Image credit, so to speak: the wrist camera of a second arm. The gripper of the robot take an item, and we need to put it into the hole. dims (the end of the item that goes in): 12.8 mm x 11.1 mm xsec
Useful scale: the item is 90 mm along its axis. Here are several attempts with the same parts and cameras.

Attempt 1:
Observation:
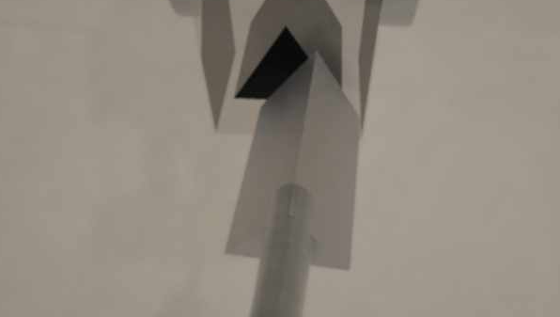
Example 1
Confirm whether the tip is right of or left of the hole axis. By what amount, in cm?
0.3 cm right
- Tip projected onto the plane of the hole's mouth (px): (313, 79)
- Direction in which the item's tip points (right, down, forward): [0.11, -0.76, 0.64]
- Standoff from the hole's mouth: 0.2 cm

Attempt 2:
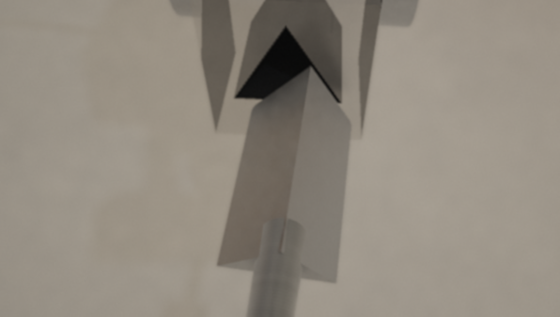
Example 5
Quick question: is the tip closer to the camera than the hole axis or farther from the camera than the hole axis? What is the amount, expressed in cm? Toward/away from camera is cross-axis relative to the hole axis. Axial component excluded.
0.0 cm
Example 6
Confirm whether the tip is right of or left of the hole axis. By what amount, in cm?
0.2 cm right
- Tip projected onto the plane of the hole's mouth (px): (306, 81)
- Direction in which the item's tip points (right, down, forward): [0.12, -0.85, 0.52]
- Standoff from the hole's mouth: 0.3 cm

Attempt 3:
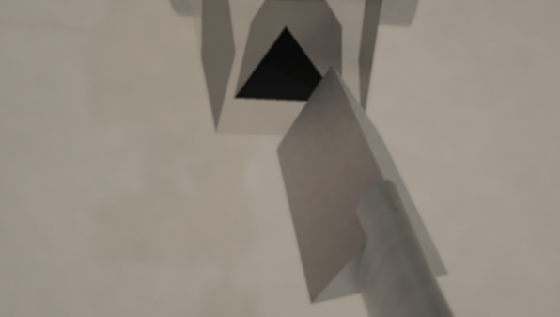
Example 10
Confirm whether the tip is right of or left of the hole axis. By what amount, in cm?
0.5 cm right
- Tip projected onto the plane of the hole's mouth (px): (330, 79)
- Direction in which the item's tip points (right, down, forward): [-0.23, -0.60, 0.77]
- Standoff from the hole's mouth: 0.6 cm

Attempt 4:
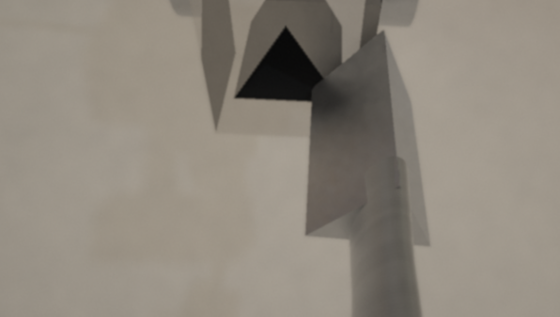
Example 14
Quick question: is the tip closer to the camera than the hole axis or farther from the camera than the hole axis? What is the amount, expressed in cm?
0.2 cm closer
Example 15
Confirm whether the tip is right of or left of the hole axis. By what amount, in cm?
1.0 cm right
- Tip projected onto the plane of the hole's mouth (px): (368, 70)
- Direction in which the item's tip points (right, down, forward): [0.02, -0.76, 0.66]
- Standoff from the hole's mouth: 0.0 cm

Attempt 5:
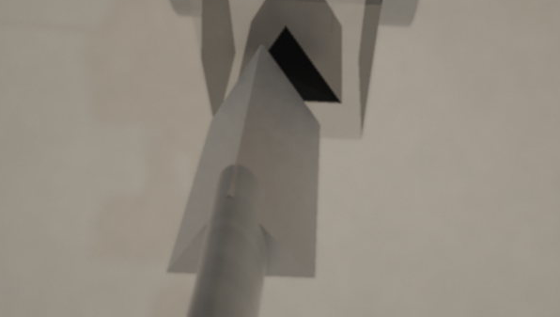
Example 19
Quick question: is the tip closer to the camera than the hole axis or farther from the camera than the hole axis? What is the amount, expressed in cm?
0.2 cm closer
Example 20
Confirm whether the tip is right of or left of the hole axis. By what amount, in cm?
0.2 cm left
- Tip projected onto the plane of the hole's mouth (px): (270, 64)
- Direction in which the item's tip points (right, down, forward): [0.02, -0.64, 0.77]
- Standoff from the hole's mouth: 0.5 cm

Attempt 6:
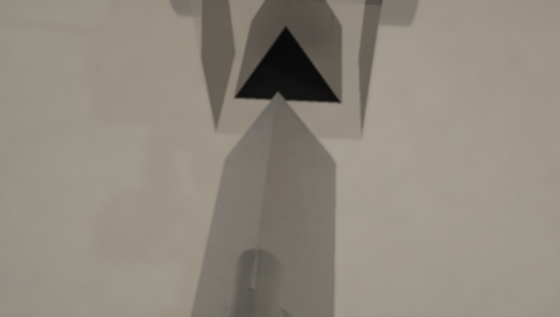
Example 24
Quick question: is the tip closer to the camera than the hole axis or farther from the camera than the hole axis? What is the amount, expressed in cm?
0.0 cm
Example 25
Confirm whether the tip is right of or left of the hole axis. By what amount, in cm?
0.0 cm
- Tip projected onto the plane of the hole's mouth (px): (287, 78)
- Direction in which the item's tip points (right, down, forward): [0.03, -0.71, 0.70]
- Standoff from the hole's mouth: 0.9 cm

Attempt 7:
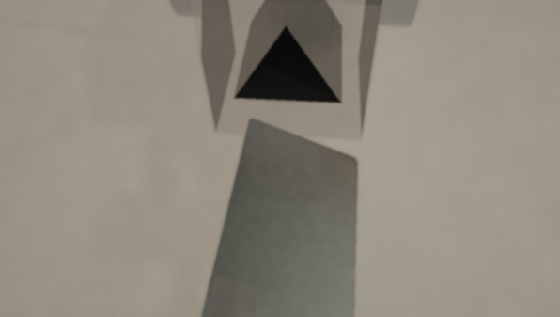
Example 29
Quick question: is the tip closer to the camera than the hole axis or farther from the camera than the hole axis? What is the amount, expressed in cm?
0.2 cm farther
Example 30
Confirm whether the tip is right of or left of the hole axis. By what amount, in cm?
0.1 cm right
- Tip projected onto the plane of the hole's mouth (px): (297, 88)
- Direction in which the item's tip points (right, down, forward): [0.07, -0.71, 0.70]
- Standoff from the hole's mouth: 1.1 cm

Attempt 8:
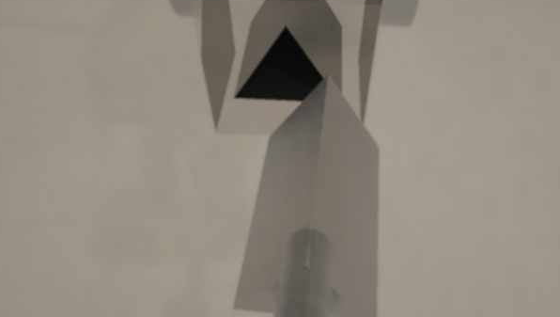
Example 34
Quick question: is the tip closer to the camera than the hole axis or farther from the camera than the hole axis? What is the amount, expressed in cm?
0.2 cm closer
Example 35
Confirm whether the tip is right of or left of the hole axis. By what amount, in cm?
0.5 cm right
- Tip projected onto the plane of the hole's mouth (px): (327, 71)
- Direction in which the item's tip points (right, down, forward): [0.09, -0.73, 0.67]
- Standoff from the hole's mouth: 0.8 cm
